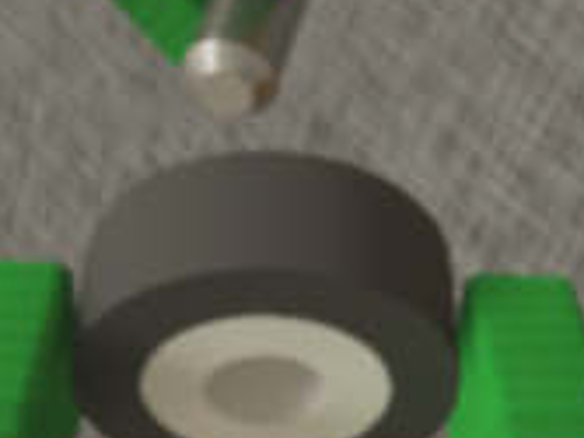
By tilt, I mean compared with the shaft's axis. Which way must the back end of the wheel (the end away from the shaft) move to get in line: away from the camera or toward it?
Away from the camera
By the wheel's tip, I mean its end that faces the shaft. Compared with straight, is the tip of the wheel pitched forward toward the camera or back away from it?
The tip is pitched back away from the camera.
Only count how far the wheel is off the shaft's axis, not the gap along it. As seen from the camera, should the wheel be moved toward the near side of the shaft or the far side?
far
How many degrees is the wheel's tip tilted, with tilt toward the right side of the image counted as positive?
-12°
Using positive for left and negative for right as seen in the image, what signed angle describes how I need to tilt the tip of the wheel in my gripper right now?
-12°
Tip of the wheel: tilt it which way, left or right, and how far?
12° to the right
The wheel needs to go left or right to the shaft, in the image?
Left
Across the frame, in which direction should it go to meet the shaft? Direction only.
left
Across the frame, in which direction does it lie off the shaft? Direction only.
right
